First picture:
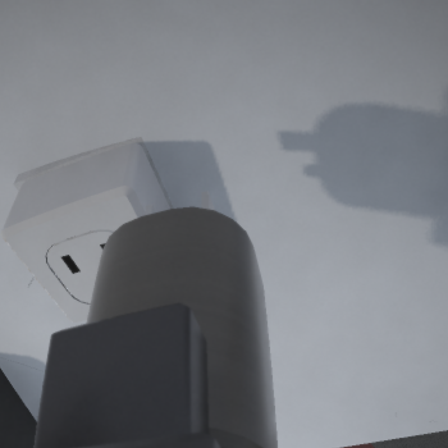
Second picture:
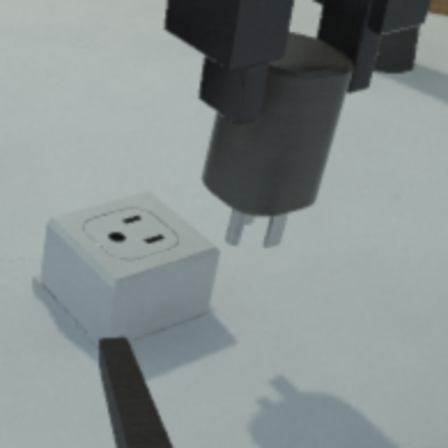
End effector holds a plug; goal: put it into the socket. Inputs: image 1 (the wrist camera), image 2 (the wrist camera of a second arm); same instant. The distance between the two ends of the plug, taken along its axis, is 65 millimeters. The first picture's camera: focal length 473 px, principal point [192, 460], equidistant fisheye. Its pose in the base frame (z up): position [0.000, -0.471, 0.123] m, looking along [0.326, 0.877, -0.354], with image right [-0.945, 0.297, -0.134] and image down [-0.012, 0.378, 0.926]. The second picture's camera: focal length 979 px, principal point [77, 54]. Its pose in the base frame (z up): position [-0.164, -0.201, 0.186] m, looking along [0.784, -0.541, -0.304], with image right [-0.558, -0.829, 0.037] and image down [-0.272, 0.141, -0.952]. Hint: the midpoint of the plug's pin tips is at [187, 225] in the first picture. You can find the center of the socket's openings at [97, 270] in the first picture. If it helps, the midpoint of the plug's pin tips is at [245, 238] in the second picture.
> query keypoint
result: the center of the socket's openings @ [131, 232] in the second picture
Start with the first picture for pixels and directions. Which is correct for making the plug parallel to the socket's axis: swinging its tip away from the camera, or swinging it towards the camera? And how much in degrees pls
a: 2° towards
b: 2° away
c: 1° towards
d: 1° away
a

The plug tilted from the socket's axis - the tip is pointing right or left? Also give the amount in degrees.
Right, 1°

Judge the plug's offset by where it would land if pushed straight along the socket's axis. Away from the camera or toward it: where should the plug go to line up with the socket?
Away from it

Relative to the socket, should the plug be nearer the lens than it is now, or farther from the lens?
Farther

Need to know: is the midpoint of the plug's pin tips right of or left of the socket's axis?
Right

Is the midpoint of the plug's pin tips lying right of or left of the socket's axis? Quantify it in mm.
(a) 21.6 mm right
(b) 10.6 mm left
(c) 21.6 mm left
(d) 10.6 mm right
a

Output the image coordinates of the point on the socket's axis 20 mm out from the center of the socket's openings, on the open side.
[88, 320]

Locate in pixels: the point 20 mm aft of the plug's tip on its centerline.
[185, 282]

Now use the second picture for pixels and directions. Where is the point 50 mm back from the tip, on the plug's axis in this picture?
[281, 97]

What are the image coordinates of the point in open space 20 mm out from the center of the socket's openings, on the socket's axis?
[139, 182]

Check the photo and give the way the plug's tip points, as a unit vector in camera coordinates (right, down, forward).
[-0.15, 0.91, 0.38]

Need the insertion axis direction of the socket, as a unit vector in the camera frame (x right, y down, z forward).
[-0.11, 0.91, 0.41]

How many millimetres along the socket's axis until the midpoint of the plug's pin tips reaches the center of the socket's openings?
14.1 mm

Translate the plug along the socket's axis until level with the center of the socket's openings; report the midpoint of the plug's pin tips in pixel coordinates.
[237, 275]

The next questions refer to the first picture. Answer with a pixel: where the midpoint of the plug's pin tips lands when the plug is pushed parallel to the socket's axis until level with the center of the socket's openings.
[188, 191]
